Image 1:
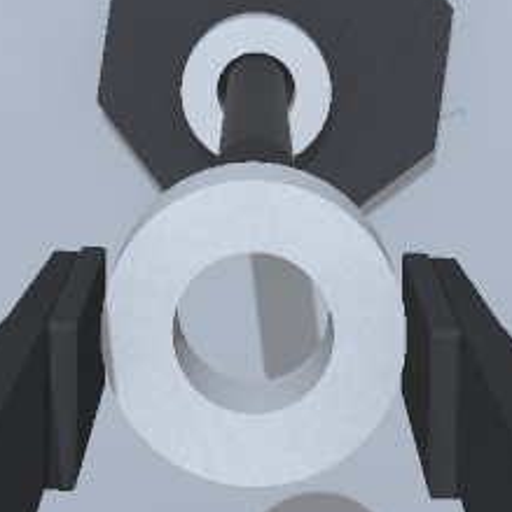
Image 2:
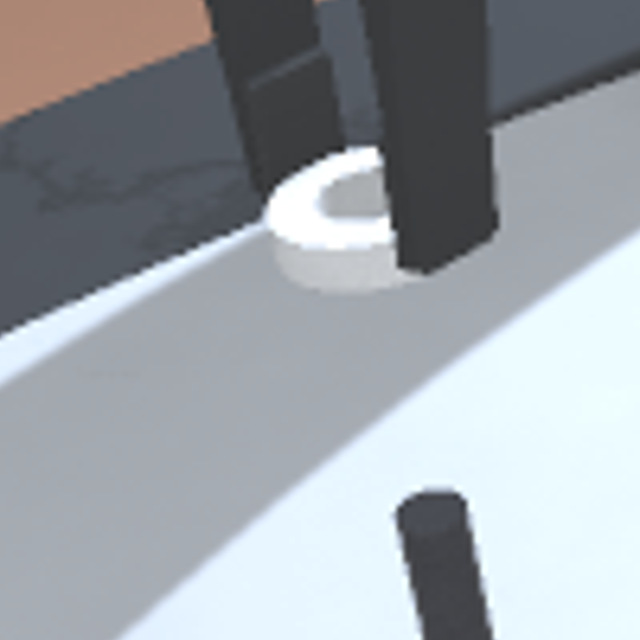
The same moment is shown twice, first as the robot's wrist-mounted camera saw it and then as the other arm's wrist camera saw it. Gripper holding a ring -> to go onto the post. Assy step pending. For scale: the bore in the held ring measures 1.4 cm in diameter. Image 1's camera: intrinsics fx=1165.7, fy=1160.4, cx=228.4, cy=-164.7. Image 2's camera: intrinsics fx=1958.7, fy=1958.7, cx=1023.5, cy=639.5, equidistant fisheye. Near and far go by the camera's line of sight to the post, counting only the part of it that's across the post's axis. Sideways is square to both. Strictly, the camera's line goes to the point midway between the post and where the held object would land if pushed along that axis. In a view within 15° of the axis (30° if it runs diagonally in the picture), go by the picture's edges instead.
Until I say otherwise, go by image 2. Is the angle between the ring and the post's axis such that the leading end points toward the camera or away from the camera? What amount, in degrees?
0 degrees
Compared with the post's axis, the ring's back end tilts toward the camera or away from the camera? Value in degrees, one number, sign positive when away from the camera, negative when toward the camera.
0
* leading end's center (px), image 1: (253, 304)
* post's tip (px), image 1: (255, 177)
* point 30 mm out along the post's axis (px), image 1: (254, 256)
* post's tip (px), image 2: (430, 511)
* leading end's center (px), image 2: (377, 237)
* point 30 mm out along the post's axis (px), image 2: (394, 327)
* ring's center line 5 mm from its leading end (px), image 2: (371, 203)
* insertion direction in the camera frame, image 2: [-0.02, 0.74, 0.67]
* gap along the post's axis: 43 mm
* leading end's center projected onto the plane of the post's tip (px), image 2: (431, 510)
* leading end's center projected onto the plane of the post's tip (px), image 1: (254, 176)
